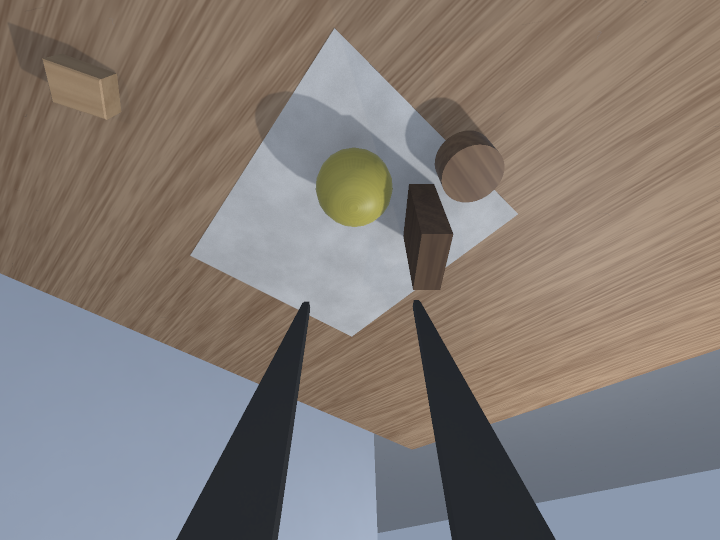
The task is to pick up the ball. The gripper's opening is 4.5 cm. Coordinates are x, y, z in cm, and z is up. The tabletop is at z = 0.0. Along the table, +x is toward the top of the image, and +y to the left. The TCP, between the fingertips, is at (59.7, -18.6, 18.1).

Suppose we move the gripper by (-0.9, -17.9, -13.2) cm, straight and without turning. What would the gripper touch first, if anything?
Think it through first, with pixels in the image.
Path of the gripper's tip: (361, 303) to (594, 181)
Height above the table: 18.1 cm to 4.9 cm
Nothing is in the way.
Answer: Nothing

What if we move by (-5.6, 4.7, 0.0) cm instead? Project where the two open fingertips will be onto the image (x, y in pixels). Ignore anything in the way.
(234, 372) and (316, 371)

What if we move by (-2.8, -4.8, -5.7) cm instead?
(401, 265) and (473, 264)

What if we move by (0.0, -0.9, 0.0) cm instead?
(330, 304) and (433, 303)
